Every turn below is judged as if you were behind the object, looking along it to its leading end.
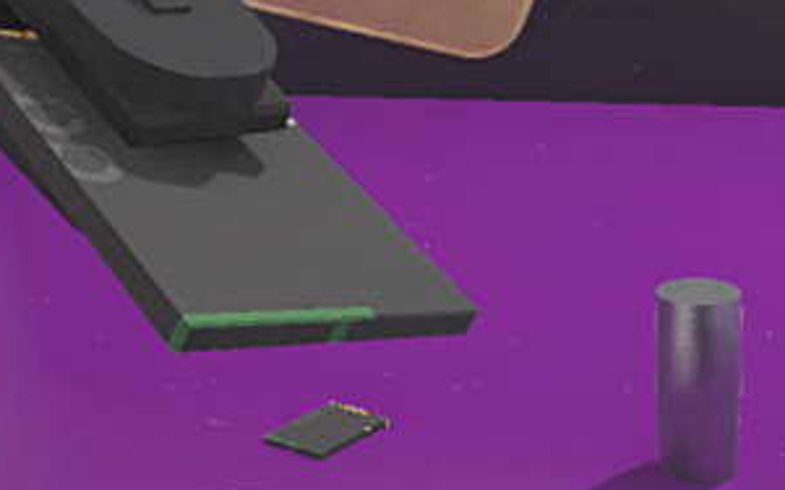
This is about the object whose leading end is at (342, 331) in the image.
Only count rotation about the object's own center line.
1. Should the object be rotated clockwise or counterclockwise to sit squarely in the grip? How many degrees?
Clockwise, 11°
